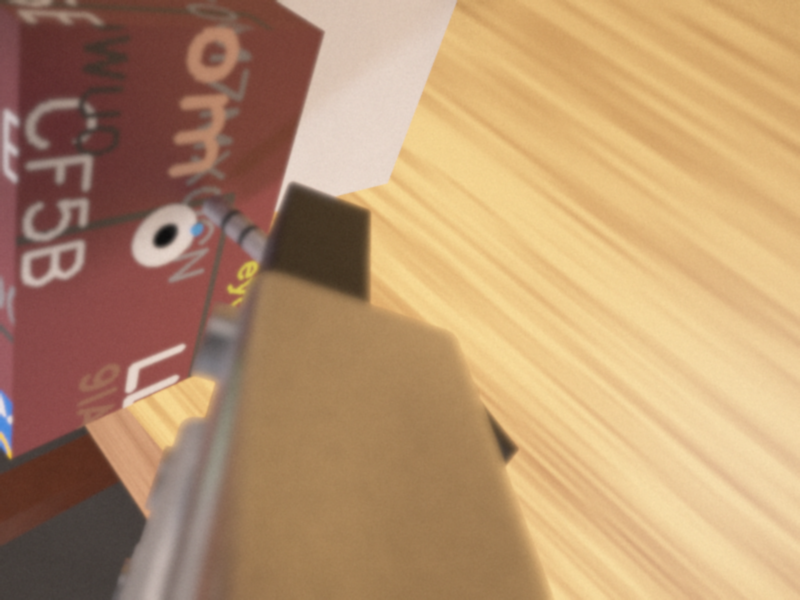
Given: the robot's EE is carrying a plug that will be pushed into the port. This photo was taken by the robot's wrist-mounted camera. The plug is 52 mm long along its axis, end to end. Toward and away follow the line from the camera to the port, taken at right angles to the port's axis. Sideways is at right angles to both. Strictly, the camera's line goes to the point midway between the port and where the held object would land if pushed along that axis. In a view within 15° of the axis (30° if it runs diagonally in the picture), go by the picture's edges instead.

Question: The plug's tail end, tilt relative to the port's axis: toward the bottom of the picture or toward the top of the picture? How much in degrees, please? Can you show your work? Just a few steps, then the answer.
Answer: Leading end at (211, 202)
50 mm back along its center line: (491, 453)
If it were straight, that would be at (498, 442)
The difference has a component of 11.9 px toward the bottom of the picture
At about 8.99 px/mm, that's 11.9 / 8.99 = 1.3 mm
Its tail end leans asin(1.3 / 50) = 1° that way, so its leading end points toward the top of the picture
Final answer: Down, 1 degree
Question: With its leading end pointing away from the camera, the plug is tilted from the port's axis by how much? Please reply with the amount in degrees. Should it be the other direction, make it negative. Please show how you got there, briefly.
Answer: Leading end at (211, 202)
50 mm back along its center line: (491, 453)
If it were straight, that would be at (498, 442)
The difference has a component of 2.3 px further from the camera
At about 1.11 px/mm, that's 2.3 / 1.11 = 2.1 mm
Its tail end leans asin(2.1 / 50) = 2° that way, so its leading end points nearer to the camera
Final answer: -2
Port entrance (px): (165, 235)
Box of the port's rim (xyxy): [151, 222, 179, 248]
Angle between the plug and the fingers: 51 degrees
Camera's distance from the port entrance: 9.6 cm
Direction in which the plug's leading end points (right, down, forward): [-0.72, -0.61, 0.32]
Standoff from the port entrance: 1.7 mm
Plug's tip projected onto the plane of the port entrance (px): (203, 196)
